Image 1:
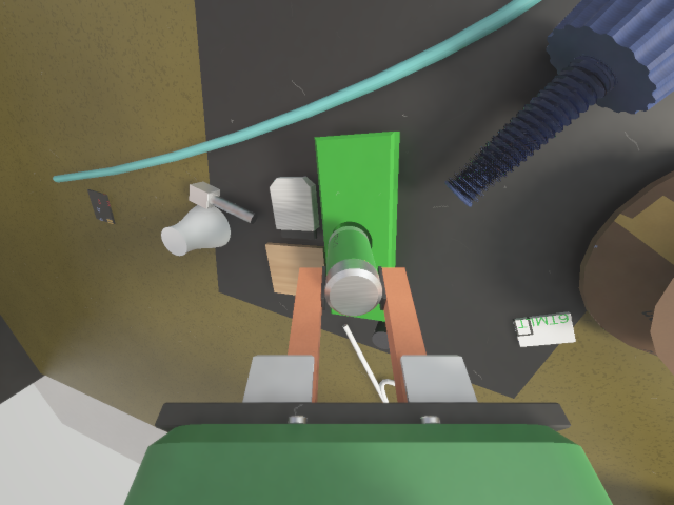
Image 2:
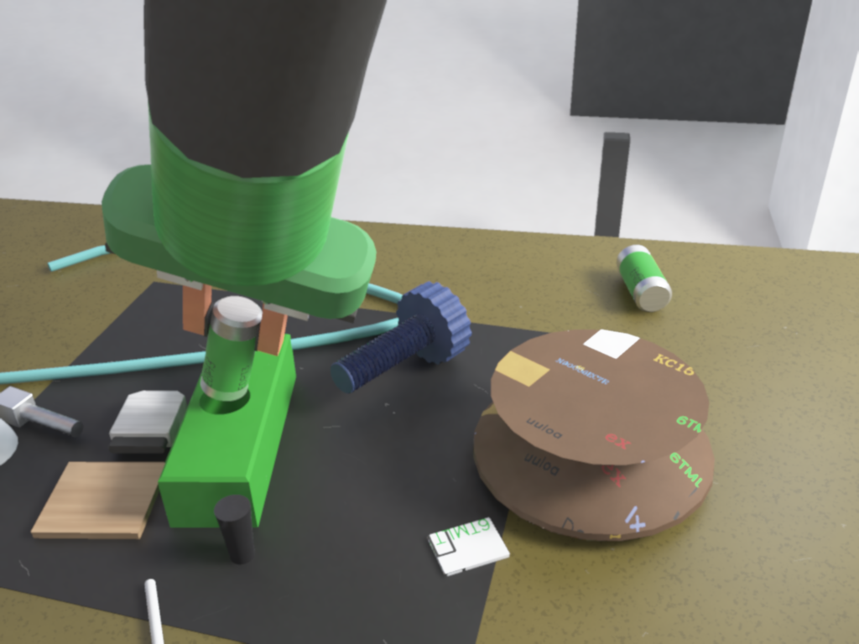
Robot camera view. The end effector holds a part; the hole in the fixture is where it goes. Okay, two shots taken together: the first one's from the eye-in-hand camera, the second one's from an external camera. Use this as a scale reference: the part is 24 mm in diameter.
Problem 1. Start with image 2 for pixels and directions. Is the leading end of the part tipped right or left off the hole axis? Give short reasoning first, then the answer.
Leading end at (223, 387)
50 mm back along its center line: (237, 312)
If it were straight, that would be at (207, 307)
The difference has a component of 28.6 px right
At about 2.1 px/mm, that's 28.6 / 2.1 = 13.6 mm
Its rear end leans asin(13.6 / 50) = 16° that way, so its leading end points left
Answer: left
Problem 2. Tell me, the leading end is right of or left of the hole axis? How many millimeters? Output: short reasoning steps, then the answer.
Leading end at (223, 387), hole at (225, 398)
Gap along the axis ≈ 6.1 mm
Pushed straight in, it lands at (225, 396)
Its miss has a component of 0.7 px right
Scale that way ≈ 1.97 px/mm
Offset = 0.7 / 1.97 = 0.4 mm
Answer: right, 0.4 mm
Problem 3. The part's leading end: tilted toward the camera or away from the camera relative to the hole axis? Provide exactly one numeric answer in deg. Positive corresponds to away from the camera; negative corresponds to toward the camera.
+8
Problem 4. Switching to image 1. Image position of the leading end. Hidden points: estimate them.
(348, 243)
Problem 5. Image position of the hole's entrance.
(351, 241)
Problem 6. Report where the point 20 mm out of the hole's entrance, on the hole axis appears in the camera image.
(342, 255)
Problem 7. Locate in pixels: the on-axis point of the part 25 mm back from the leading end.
(350, 264)
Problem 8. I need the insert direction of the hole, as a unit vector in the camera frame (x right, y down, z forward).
[0.30, -0.41, 0.86]
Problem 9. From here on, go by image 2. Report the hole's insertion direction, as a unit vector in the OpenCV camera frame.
[0.02, 0.83, 0.56]
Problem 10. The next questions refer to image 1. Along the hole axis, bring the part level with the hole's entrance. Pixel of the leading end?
(351, 240)
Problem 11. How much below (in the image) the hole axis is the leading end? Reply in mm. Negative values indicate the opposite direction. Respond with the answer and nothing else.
-1.3
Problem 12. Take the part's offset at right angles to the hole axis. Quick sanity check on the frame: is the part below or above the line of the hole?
Above
